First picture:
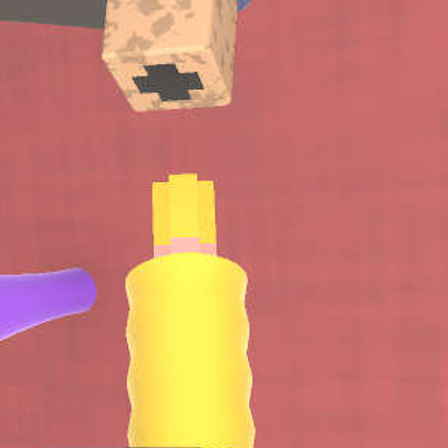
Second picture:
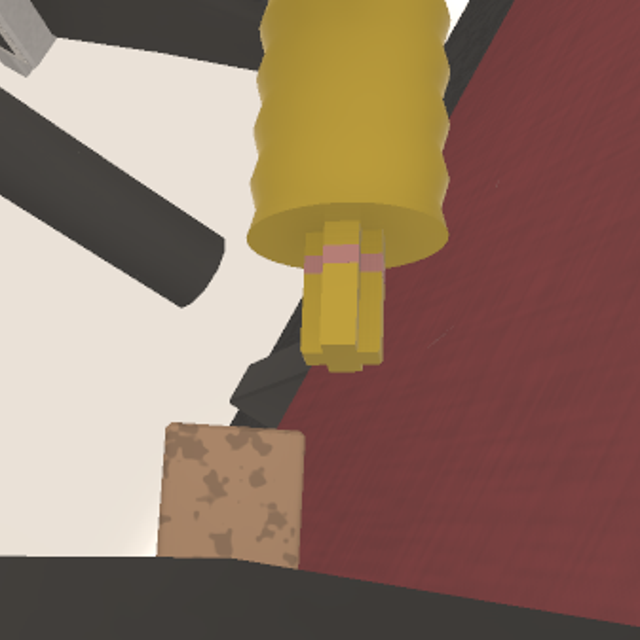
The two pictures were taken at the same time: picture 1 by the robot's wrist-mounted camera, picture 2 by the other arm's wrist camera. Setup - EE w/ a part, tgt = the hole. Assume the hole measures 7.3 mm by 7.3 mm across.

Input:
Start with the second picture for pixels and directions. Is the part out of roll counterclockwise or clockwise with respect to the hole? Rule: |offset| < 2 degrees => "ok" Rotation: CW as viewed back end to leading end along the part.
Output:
clockwise

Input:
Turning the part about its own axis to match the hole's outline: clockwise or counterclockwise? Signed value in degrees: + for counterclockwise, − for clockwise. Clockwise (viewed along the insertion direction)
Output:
14

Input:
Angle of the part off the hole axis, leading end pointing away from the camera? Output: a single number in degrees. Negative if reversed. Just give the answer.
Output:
-6

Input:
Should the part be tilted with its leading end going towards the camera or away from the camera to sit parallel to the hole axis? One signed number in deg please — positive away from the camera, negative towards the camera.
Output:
6

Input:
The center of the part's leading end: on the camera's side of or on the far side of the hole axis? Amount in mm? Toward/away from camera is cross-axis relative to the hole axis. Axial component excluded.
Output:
far side, 0.6 mm

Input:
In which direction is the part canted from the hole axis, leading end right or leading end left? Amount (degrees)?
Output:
0 degrees

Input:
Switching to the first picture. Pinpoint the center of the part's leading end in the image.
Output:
(182, 187)

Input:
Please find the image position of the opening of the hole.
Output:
(168, 83)

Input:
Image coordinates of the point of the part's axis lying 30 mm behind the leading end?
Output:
(191, 445)

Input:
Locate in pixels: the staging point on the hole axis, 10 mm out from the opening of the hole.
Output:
(160, 168)

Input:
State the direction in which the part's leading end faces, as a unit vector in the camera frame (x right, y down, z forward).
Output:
[-0.03, -0.97, 0.26]

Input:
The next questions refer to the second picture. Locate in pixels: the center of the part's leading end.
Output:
(341, 358)

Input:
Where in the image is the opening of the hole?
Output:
(232, 438)

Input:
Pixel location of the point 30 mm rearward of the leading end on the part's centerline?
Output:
(352, 68)

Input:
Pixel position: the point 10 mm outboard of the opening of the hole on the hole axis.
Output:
(239, 329)

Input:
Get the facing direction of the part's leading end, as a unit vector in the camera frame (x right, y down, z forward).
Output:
[-0.07, 0.96, -0.28]

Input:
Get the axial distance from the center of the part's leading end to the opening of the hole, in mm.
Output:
7.9 mm

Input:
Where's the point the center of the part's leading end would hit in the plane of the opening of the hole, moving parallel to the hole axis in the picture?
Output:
(337, 445)

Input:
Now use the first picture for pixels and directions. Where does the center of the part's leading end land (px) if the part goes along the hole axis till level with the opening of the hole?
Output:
(187, 124)
